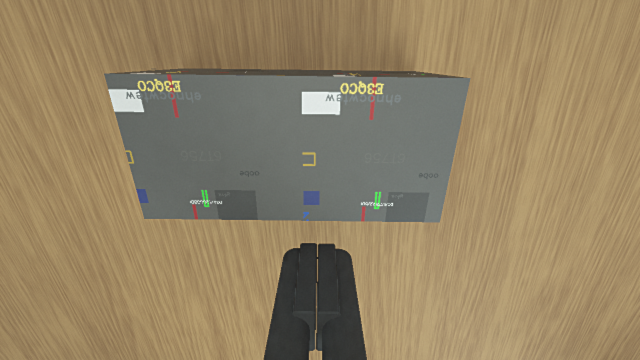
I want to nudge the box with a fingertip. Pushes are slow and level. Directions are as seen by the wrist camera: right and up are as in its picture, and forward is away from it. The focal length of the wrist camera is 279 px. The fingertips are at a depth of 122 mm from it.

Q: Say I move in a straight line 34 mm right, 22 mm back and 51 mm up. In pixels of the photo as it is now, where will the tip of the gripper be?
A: (412, 133)

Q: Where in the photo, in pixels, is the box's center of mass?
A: (296, 135)

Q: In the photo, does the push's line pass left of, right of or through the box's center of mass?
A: Right of it

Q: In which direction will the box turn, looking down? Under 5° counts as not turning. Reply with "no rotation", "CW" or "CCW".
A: CCW

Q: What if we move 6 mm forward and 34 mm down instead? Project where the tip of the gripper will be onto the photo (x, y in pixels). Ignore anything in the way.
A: (317, 331)
